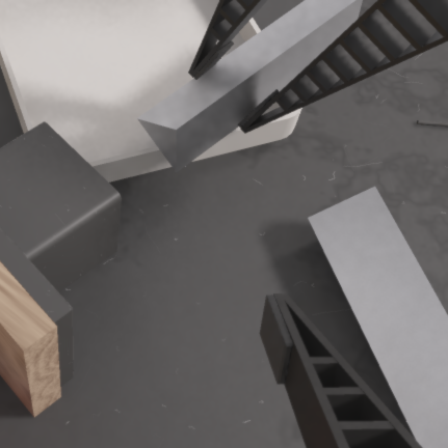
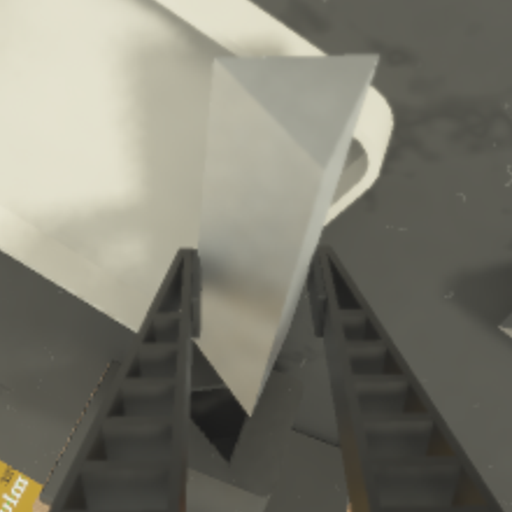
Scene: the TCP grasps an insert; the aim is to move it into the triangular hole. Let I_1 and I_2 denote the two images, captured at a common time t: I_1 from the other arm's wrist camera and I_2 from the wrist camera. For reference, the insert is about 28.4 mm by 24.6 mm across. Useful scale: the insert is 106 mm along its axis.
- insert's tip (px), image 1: x=162, y=140
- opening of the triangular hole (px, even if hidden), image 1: x=80, y=188
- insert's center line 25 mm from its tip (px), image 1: x=207, y=108
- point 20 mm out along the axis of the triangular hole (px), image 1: x=118, y=163
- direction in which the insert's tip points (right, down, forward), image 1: [-0.78, 0.58, -0.22]
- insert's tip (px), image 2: x=243, y=359
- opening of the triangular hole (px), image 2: x=220, y=411
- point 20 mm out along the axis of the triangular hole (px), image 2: x=225, y=381
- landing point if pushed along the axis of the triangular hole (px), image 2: x=229, y=422
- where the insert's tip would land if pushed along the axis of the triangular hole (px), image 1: x=87, y=191
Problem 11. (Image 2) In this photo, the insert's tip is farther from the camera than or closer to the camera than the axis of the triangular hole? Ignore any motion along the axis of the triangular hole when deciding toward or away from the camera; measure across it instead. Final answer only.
closer
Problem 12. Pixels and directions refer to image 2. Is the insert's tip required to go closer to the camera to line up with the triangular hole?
no
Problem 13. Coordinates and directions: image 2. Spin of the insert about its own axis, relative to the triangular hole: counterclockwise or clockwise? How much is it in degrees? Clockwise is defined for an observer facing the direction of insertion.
4 degrees clockwise
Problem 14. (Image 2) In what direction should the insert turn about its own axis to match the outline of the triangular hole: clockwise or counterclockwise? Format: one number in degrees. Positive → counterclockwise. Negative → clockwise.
4
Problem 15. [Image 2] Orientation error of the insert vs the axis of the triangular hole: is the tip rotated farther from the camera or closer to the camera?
farther
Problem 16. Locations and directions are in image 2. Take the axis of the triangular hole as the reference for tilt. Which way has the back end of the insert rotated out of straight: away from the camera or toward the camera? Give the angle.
Toward the camera, 6°
